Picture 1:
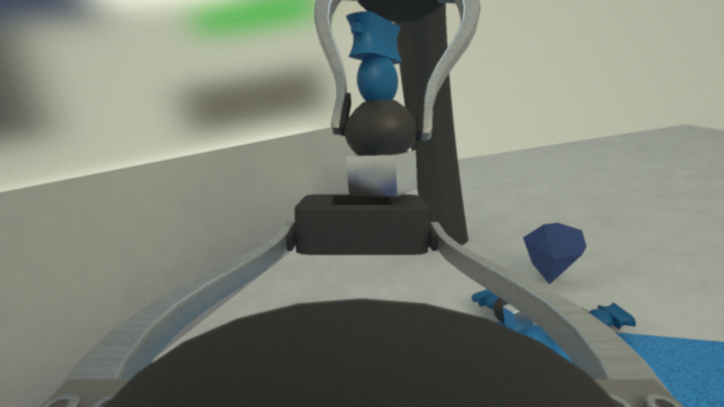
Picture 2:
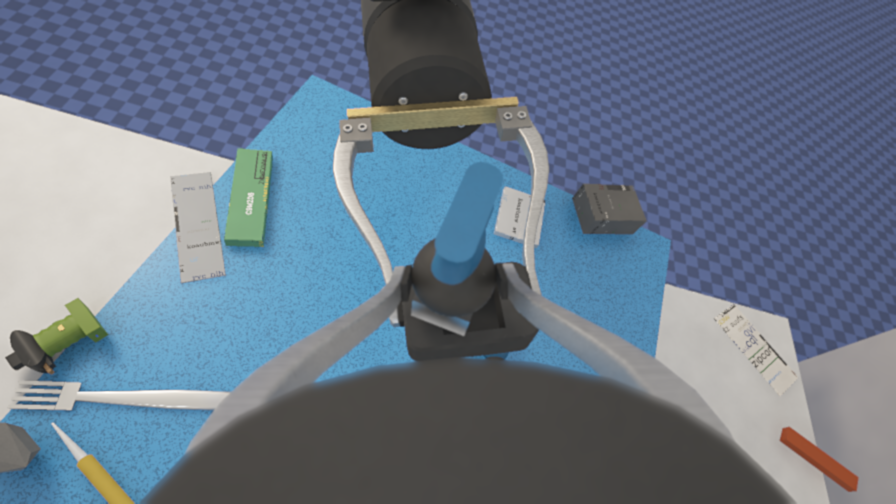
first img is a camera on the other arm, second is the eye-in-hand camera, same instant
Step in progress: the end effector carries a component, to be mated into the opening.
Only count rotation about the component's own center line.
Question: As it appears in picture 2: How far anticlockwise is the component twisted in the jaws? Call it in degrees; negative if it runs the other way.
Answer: -21
